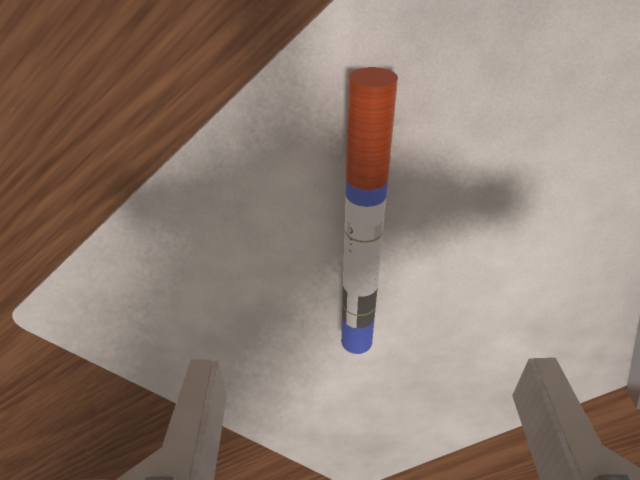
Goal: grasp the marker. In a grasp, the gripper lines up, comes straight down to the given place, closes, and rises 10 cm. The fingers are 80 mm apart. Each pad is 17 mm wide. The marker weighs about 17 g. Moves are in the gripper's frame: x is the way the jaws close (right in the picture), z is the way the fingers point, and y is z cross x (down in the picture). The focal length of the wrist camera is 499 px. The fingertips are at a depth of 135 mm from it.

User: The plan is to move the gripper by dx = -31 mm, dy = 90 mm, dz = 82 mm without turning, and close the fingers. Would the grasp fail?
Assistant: Yes

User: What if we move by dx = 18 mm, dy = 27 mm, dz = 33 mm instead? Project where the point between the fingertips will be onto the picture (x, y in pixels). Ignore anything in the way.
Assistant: [410, 341]
